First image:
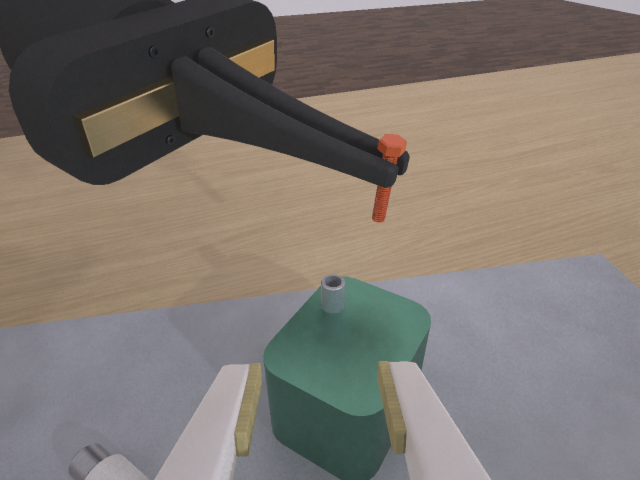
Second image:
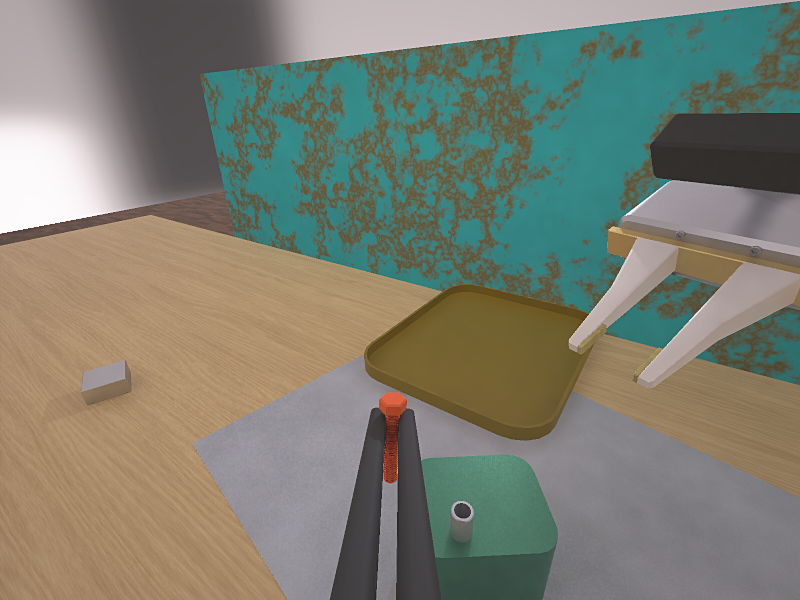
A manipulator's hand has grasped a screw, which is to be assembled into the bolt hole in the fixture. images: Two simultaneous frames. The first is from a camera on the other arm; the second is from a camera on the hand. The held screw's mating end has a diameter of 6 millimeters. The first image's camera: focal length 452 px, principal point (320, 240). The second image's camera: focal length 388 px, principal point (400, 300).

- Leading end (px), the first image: (378, 218)
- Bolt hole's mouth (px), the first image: (333, 281)
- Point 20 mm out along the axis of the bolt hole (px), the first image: (333, 242)
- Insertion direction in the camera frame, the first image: [0.01, 0.81, 0.59]
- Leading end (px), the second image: (390, 478)
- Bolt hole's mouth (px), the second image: (462, 510)
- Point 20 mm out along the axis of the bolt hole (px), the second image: (464, 478)
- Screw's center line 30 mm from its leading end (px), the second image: (392, 418)
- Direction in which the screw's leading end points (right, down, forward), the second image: [-0.04, 0.94, 0.34]
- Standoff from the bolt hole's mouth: 15.9 mm
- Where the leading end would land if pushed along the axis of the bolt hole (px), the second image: (391, 503)
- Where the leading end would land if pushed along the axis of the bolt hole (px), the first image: (375, 247)
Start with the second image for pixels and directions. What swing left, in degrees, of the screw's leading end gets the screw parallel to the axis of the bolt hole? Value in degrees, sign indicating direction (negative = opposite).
-3
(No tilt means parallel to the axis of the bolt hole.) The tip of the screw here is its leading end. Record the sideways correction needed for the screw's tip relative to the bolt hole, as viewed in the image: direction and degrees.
Right, 3°
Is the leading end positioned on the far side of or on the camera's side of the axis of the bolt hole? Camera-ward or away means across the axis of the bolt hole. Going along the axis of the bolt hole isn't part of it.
Far side
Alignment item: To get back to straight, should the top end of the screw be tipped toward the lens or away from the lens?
The top end should be tipped 7° toward the lens.
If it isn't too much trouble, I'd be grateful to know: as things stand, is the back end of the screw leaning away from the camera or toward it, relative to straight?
Away
